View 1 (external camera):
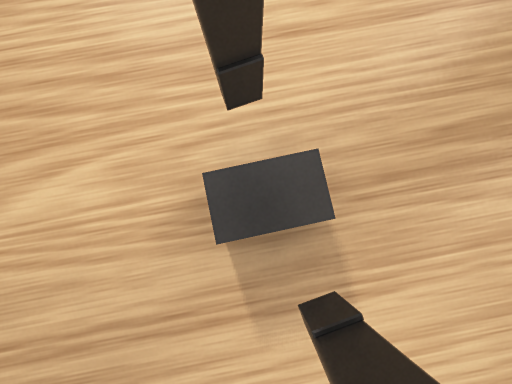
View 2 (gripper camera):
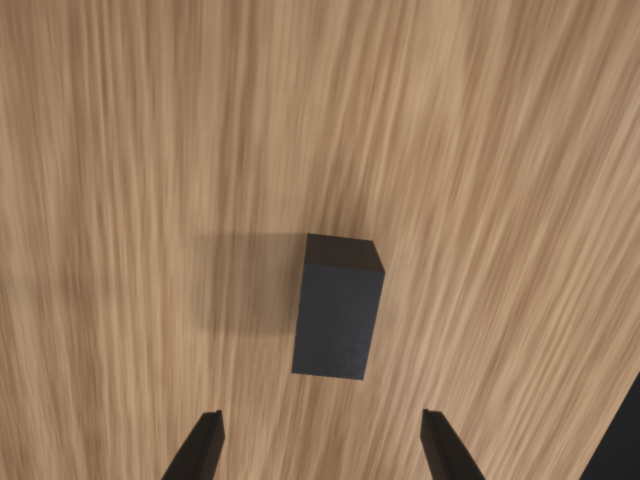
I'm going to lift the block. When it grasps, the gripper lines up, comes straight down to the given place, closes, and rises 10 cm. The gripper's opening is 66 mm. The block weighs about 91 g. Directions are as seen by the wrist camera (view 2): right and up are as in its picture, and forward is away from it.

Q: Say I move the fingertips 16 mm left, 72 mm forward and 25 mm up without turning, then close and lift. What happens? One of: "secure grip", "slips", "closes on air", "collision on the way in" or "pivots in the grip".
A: collision on the way in

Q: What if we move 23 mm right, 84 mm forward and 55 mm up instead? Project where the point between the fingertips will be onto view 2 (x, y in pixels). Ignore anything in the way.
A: [360, 250]

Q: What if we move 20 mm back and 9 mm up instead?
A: [323, 429]
